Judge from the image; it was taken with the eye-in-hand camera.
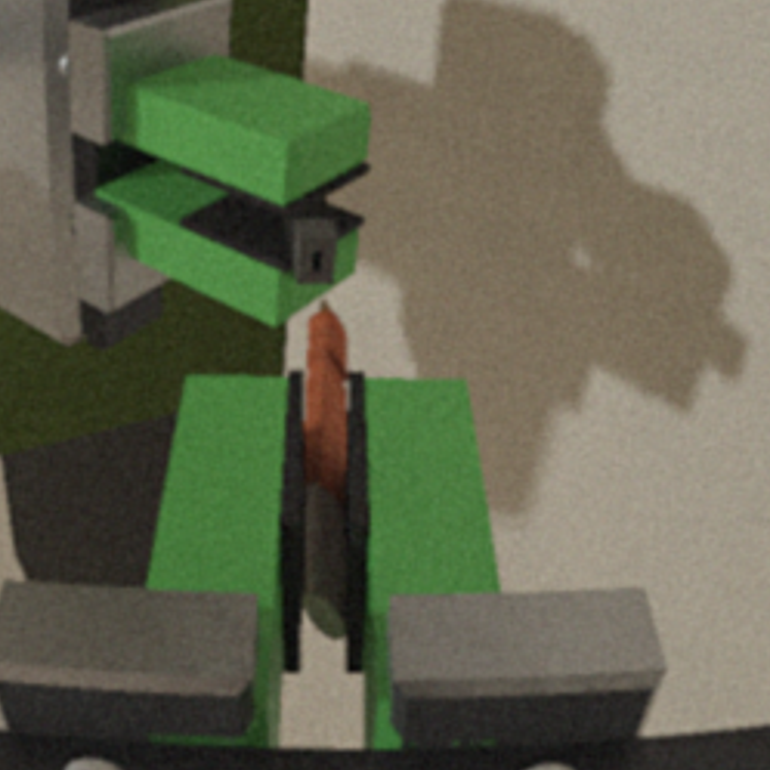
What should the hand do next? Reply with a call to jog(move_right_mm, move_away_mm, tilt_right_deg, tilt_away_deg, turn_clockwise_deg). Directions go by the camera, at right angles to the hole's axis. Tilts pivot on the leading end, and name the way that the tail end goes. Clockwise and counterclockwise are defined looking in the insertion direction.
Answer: jog(0.2, 1.0, 8, 2, 28)
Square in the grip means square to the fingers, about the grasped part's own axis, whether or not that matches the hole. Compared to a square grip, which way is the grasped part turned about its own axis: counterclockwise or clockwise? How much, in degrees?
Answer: Hard to tell from this view: somewhere between 18 degrees counterclockwise and 54 degrees counterclockwise. A closer look or another angle would help.
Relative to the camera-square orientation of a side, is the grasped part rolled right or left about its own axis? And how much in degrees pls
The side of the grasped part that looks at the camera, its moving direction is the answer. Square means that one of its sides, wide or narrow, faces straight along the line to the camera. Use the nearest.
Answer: Can't tell exactly from this view: somewhere between 57 degrees left and 20 degrees left. I'd look again from closer, or from another side.
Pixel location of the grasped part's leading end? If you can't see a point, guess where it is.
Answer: (327, 308)
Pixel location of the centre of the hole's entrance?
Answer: (317, 261)
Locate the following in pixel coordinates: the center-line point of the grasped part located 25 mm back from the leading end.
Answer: (326, 414)
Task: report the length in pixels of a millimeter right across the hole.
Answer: 6.3
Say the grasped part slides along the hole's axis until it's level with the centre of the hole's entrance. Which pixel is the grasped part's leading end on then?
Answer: (315, 256)
